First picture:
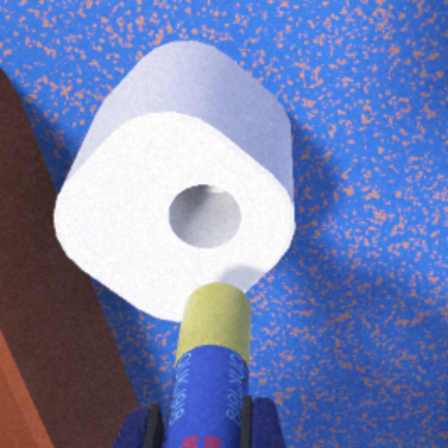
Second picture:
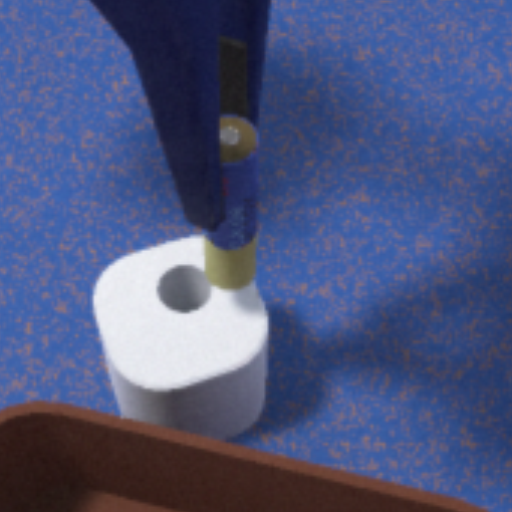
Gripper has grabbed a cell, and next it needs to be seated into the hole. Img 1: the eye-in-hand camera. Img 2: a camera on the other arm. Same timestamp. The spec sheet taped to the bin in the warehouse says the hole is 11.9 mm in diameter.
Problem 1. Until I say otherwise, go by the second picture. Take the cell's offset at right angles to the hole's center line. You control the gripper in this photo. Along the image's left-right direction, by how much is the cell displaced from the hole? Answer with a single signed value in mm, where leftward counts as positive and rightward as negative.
-10 mm
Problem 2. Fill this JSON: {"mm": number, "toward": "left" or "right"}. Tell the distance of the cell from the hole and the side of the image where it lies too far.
{"mm": 10, "toward": "right"}
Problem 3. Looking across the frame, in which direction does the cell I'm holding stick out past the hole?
To the right.
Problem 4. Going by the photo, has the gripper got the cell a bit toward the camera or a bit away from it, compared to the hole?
A bit toward the camera, 3 mm.
